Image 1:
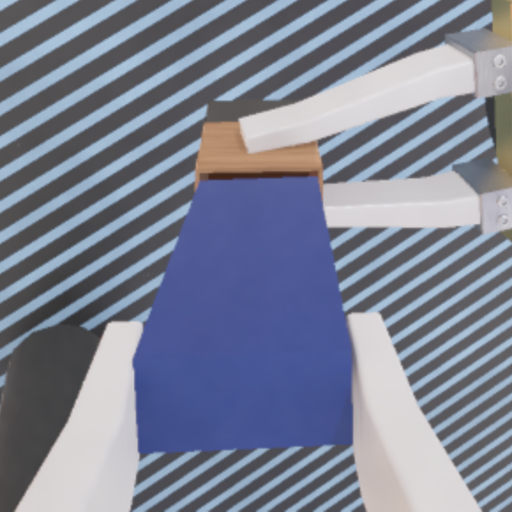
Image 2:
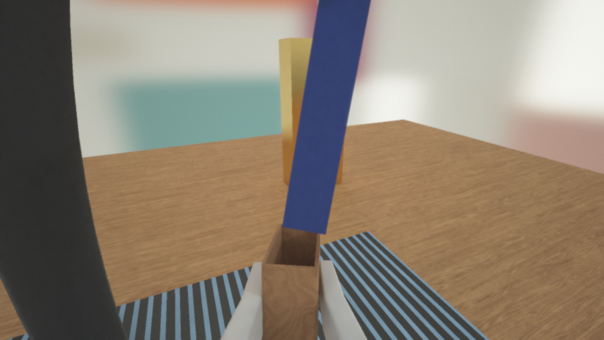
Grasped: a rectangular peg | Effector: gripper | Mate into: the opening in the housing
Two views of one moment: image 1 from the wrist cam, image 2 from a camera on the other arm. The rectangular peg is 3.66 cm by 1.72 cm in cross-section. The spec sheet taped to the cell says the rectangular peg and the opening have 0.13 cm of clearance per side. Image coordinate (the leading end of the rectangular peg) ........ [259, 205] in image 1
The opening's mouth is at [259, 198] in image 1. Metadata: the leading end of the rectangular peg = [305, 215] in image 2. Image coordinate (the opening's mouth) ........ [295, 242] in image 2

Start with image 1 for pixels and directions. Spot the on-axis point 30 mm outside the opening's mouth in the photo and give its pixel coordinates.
[260, 246]
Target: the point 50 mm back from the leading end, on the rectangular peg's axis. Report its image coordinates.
[254, 274]
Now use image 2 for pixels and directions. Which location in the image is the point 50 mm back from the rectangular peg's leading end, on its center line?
[325, 103]
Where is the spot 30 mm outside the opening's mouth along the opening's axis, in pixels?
[295, 179]
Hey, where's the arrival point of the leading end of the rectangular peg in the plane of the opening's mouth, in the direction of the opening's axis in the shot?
[305, 242]
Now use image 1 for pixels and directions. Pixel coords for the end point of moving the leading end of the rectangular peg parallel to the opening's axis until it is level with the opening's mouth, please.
[259, 186]
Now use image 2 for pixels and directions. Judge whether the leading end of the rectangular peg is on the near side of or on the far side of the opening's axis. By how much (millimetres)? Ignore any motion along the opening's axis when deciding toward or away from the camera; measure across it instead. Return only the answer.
near side, 0.4 mm
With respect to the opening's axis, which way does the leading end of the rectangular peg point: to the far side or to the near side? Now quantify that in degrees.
near side, 1 degree
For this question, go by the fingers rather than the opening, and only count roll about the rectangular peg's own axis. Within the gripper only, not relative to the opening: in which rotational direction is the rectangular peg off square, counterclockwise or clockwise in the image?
Counterclockwise
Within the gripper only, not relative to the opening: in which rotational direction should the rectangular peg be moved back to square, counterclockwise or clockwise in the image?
Clockwise
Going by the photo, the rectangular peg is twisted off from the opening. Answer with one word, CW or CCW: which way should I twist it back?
CW
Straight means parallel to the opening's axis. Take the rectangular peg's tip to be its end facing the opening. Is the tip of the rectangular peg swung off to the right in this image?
No.
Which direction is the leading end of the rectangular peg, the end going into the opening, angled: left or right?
left
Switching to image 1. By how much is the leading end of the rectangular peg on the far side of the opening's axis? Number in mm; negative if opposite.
-4.7
